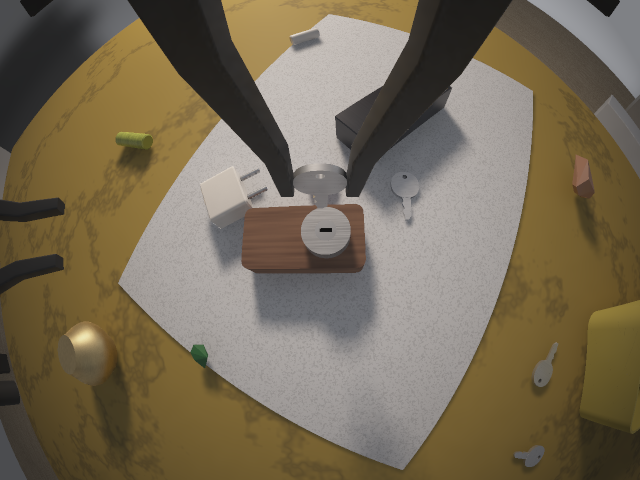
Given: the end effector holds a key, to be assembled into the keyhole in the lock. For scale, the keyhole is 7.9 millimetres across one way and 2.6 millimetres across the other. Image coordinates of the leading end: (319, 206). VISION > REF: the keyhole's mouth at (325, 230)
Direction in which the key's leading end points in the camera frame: [0.00, 0.26, 0.97]
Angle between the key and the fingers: 0°
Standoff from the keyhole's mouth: 27 mm
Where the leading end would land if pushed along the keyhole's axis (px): (323, 222)
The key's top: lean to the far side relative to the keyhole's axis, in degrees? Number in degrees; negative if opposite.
-1
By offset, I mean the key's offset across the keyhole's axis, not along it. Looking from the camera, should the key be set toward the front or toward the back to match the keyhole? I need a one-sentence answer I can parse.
It should be set toward the front.
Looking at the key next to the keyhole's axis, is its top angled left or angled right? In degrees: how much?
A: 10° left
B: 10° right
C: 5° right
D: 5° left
C
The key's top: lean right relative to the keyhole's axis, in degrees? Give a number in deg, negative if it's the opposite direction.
5
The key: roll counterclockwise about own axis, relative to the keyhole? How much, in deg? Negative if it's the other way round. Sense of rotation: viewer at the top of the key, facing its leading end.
0
